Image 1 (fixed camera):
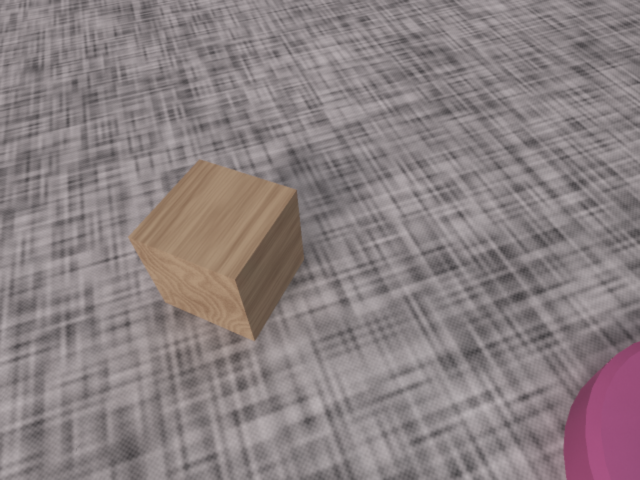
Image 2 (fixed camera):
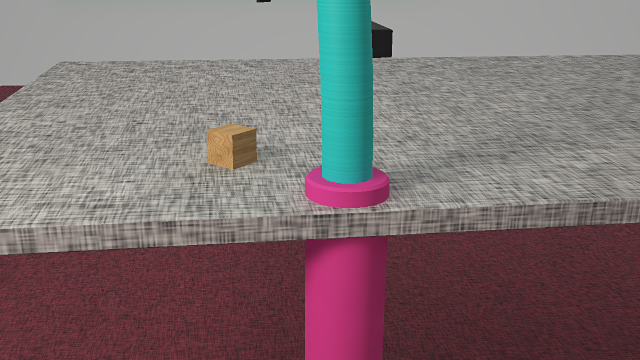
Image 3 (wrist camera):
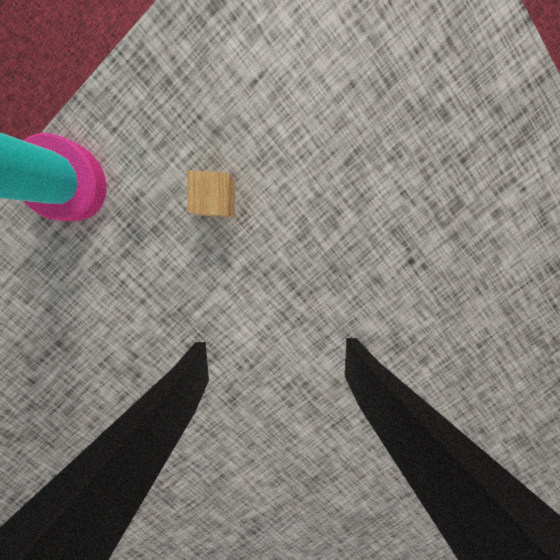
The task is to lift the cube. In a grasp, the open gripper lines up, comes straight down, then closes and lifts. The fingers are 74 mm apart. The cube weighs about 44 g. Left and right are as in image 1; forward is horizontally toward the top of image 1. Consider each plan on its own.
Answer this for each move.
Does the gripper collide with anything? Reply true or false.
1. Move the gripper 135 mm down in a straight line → false
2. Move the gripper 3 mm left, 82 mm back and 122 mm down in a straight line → false
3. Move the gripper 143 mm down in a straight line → false
